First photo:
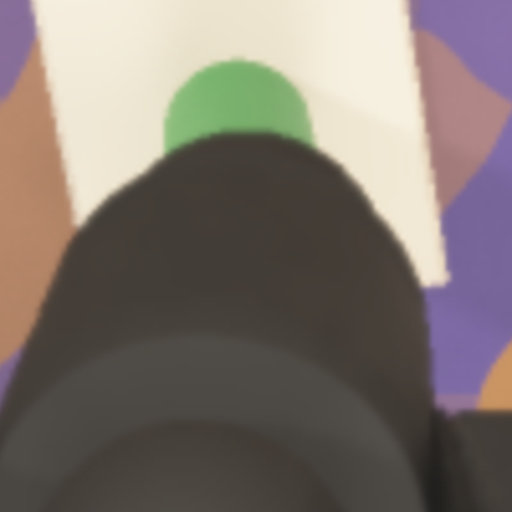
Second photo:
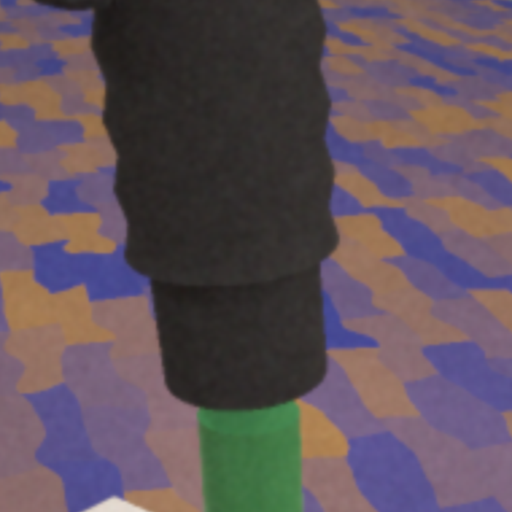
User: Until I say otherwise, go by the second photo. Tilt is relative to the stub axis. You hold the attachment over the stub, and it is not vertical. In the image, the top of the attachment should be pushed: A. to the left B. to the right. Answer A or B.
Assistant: B
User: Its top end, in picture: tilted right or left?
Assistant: left
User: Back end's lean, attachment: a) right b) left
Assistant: b
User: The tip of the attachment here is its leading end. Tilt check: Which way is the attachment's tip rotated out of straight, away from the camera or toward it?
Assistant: The tip is rotated 2° away from the camera.
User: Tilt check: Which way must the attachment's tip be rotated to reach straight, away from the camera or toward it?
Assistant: The tip must be rotated 2° toward the camera.
